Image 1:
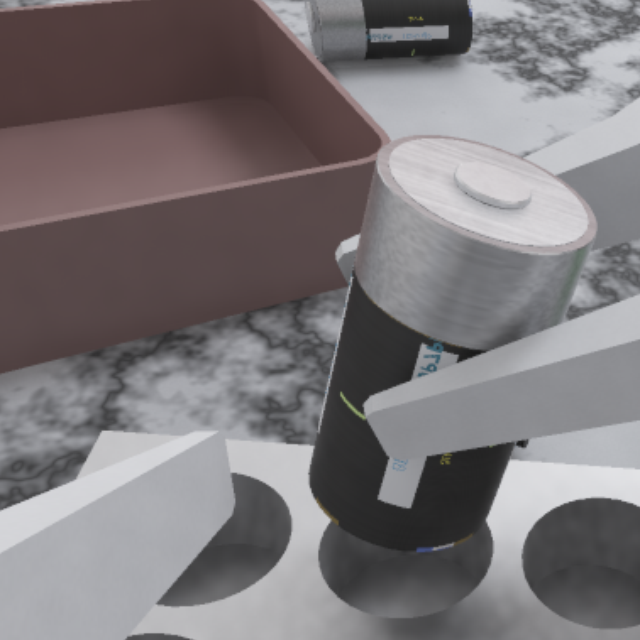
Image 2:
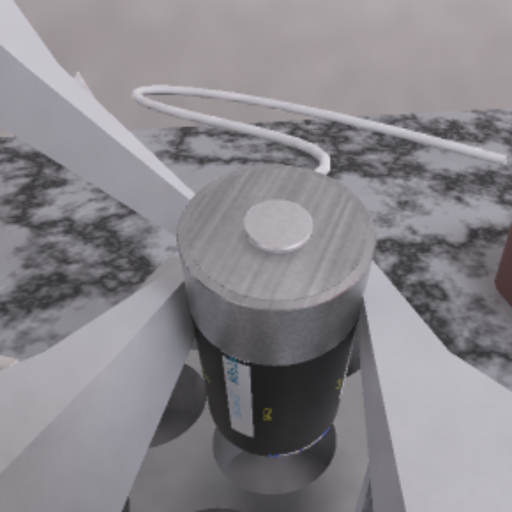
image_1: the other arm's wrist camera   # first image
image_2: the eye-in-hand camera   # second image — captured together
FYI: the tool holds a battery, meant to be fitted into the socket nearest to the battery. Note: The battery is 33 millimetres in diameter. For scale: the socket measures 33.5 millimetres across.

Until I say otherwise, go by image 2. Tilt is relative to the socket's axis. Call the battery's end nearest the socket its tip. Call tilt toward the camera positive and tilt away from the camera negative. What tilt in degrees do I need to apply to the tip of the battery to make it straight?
+15.1°
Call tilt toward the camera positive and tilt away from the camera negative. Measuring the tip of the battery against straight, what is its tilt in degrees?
-15.1°
